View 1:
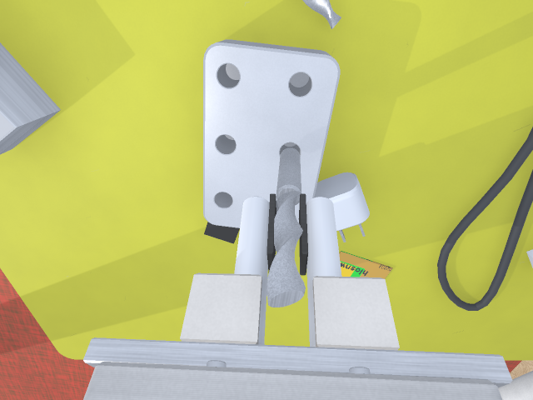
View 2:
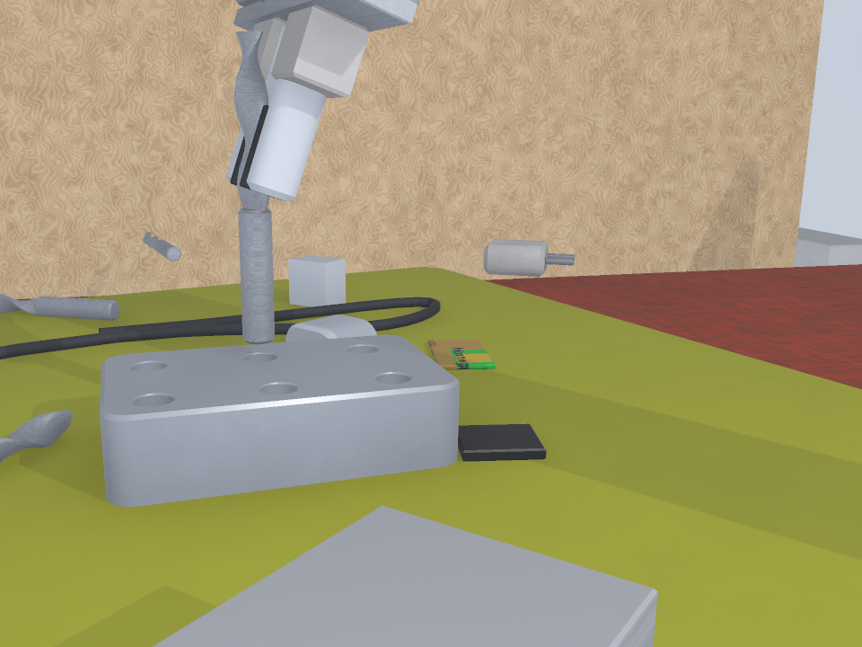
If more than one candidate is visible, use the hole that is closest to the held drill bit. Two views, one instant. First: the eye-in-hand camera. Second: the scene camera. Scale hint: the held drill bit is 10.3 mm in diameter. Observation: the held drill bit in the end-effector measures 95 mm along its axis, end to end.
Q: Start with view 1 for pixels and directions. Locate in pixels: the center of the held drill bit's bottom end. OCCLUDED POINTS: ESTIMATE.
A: (290, 156)
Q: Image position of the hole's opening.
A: (290, 152)
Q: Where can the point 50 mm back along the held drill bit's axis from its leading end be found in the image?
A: (288, 206)
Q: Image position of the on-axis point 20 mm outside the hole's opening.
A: (290, 168)
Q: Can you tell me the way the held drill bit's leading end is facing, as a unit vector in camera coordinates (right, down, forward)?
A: [0.08, -0.50, 0.86]
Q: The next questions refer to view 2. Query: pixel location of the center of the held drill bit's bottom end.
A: (258, 341)
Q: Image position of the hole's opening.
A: (260, 357)
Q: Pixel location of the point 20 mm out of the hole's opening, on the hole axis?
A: (257, 296)
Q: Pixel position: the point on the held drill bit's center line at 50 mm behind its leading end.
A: (254, 185)
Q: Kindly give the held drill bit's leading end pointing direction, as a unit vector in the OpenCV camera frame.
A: [-0.02, 0.97, 0.25]
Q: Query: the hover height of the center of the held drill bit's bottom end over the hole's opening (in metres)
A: 0.0054 m
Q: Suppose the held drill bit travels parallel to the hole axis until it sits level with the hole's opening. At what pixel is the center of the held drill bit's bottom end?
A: (259, 357)
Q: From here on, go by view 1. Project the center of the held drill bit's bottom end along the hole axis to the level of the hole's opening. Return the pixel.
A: (290, 152)
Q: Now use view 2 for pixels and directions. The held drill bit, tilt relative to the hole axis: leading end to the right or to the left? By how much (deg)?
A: 0°
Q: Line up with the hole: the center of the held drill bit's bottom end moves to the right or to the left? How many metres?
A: right, 0.0002 m
